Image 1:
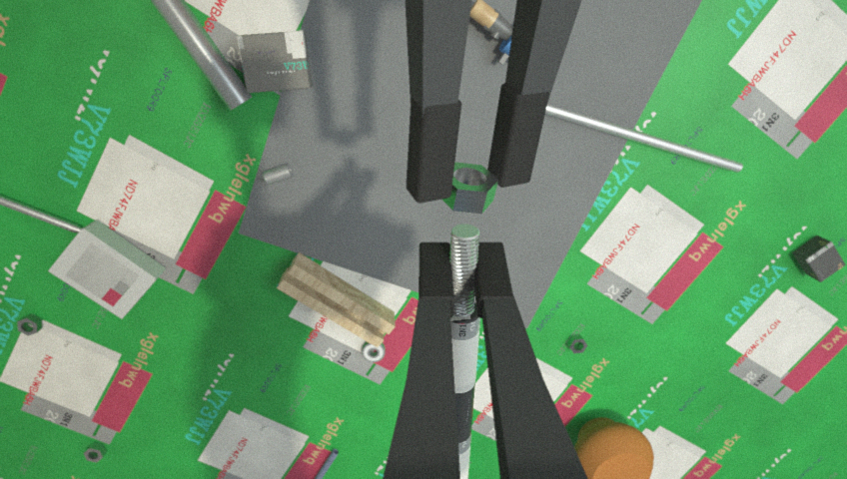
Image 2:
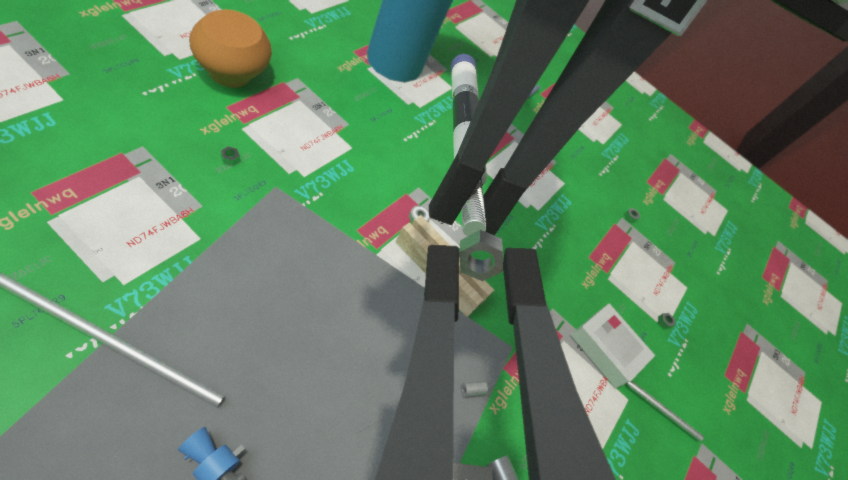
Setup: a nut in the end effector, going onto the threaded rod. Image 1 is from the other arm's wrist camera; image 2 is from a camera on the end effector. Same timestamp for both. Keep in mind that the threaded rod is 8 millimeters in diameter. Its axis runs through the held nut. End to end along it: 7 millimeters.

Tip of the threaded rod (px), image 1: (465, 230)
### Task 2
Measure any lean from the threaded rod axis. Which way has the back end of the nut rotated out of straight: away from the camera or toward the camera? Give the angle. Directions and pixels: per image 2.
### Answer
Toward the camera, 8.9°
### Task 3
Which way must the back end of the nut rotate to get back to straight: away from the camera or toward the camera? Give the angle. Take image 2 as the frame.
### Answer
Away from the camera, 8.9°
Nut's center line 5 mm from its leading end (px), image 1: (468, 182)
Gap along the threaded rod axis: 11.3 mm
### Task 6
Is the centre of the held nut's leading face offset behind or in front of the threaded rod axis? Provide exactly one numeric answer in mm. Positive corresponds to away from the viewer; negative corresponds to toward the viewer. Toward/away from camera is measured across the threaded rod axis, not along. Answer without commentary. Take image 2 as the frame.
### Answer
-1.7
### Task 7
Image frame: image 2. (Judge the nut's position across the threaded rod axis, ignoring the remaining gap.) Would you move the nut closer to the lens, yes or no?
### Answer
No
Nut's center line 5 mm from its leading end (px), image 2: (481, 258)
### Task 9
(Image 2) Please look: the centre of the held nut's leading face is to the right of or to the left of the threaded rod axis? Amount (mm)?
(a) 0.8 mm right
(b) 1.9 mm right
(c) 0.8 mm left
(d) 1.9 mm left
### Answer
b
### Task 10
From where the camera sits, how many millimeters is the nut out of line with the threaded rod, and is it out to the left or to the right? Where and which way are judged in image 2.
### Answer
1.9 mm, to the right
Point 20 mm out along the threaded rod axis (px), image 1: (468, 163)
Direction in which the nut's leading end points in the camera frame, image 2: [0.11, -0.56, 0.82]
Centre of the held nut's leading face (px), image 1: (465, 198)
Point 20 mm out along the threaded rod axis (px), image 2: (477, 273)
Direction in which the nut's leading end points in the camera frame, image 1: [-0.14, 0.77, 0.62]
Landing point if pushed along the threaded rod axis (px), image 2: (479, 225)
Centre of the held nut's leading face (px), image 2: (481, 249)
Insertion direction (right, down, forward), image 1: [0.00, 0.84, 0.55]
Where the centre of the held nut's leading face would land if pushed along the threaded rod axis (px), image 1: (463, 235)
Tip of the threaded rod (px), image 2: (474, 229)
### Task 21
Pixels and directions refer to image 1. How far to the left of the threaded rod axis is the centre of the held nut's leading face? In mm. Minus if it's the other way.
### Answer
0.5
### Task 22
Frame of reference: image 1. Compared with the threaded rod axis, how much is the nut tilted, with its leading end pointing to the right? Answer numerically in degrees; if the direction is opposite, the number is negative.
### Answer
-8.5
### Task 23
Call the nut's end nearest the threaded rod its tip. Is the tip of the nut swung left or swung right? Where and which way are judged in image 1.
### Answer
It's swung left.
